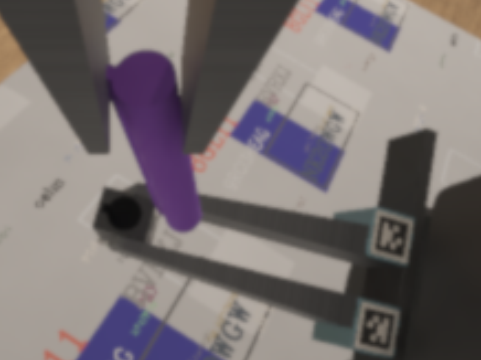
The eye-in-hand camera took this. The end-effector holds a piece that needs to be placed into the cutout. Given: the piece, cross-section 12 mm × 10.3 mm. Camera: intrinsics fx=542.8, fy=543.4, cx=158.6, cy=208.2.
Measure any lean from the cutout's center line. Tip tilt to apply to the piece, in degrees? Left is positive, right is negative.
+8.4°
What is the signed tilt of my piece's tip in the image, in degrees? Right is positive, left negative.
8.4°
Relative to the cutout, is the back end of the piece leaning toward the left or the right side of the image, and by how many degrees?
Toward the left side, 8.4 degrees
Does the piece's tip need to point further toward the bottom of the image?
No
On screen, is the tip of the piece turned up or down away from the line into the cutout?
down
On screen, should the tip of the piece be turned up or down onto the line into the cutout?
up
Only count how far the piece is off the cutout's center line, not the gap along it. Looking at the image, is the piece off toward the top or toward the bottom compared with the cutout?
It's off toward the bottom of the image.
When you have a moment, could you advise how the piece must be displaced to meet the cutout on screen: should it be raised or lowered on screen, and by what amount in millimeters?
Raised, 2 mm
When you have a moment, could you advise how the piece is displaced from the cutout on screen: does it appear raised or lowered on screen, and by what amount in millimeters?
Lowered, 2 mm
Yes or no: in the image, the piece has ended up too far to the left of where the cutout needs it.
No
